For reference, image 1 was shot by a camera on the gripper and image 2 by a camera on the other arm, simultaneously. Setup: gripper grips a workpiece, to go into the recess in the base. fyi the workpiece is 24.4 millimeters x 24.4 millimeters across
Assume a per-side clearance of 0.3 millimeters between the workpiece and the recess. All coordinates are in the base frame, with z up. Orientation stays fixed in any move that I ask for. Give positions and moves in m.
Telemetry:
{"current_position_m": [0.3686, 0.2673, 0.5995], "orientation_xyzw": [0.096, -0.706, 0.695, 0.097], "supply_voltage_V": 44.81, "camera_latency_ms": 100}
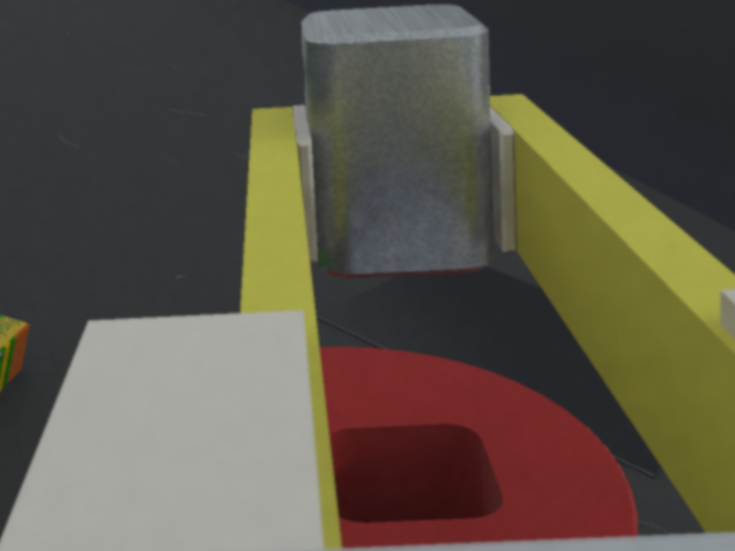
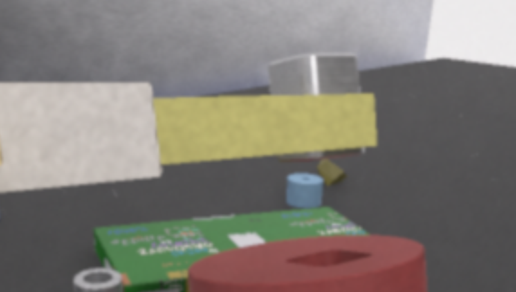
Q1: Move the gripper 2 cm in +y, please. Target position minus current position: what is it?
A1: [0.0000, 0.0200, 0.0000]
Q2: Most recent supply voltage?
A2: 44.81 V
